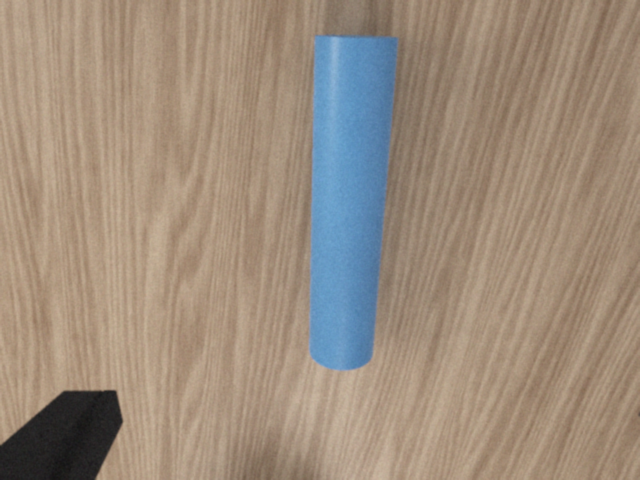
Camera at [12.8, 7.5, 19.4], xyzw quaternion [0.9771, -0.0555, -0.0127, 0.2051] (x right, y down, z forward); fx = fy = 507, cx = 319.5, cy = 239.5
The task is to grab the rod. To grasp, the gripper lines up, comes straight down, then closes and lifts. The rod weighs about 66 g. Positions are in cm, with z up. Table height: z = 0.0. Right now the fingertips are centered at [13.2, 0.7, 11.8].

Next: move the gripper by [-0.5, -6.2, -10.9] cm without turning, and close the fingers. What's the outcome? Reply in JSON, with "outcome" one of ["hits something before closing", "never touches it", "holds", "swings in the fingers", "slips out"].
{"outcome": "holds"}

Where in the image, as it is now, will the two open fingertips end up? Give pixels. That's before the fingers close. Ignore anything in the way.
[239, 341] and [466, 338]

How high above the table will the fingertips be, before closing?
0.9 cm

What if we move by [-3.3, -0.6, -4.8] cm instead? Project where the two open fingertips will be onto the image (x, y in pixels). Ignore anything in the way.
[75, 314] and [422, 308]

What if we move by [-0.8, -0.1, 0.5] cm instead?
[69, 433] and [613, 425]

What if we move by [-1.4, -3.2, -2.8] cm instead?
[139, 429] and [510, 424]
